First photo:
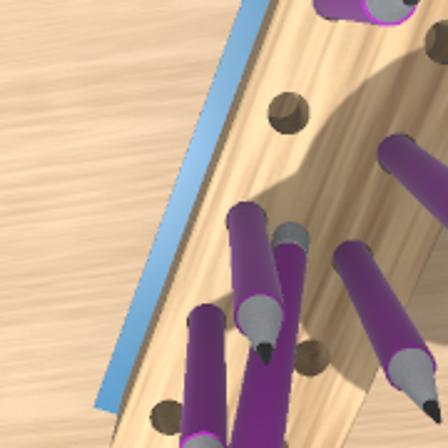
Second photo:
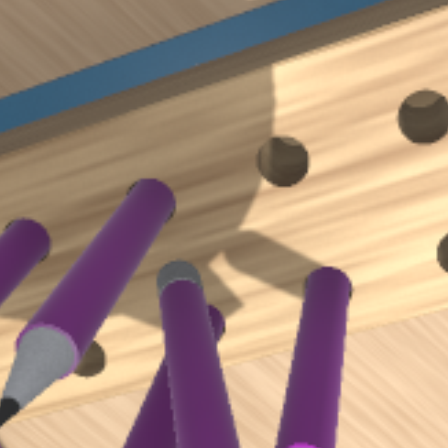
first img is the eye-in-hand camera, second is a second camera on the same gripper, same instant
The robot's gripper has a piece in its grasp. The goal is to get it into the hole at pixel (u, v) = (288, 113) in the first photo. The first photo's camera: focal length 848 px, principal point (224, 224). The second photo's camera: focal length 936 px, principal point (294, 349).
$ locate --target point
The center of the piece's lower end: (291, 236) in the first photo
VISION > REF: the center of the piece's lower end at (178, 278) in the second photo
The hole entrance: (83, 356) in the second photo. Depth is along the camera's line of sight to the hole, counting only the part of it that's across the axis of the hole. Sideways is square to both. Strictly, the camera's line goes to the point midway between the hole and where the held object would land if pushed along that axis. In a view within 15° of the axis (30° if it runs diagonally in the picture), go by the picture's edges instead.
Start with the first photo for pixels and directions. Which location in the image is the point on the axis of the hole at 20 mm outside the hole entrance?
(296, 124)

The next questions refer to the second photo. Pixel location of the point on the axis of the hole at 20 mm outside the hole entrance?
(56, 401)

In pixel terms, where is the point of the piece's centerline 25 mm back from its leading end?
(187, 328)

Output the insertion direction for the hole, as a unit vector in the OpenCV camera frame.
[0.09, -0.46, 0.88]

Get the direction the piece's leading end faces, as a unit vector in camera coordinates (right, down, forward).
[-0.18, -0.44, 0.88]

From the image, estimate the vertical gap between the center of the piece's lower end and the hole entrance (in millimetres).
1.1 mm

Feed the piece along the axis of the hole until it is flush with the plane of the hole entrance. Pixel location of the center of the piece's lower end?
(179, 276)

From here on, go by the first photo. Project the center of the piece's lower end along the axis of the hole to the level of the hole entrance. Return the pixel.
(291, 235)

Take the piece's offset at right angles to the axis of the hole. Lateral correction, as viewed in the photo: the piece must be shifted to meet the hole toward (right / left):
Left

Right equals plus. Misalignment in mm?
1.2 mm

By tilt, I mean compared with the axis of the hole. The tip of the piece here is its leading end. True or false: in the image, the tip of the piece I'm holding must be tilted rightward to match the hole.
False

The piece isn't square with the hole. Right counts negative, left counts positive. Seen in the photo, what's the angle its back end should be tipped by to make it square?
-9°

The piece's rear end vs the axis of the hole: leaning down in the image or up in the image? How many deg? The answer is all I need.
down, 12 deg

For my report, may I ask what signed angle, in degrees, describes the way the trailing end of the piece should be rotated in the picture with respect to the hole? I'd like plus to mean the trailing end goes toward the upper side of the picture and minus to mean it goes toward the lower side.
+12°

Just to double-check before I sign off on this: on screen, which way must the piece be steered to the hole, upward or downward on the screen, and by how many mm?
Upward, 31.3 mm

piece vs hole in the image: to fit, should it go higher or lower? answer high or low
high

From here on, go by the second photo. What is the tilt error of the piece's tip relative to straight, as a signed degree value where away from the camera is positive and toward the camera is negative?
+9°
